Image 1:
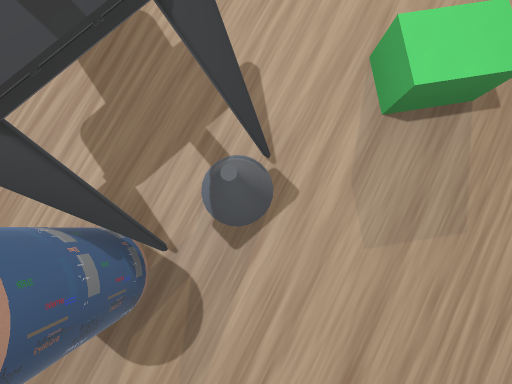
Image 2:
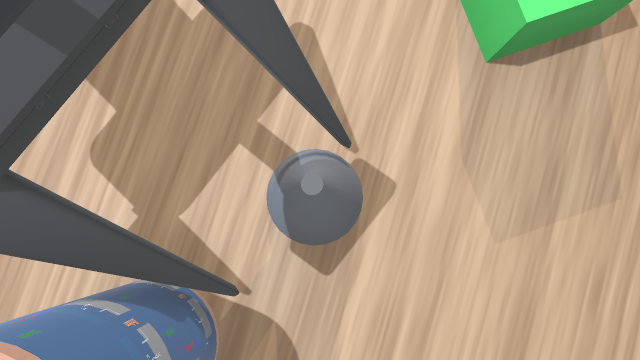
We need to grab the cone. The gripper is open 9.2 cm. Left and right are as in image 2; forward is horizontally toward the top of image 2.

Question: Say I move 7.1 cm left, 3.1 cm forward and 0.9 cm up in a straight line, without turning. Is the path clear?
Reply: Yes
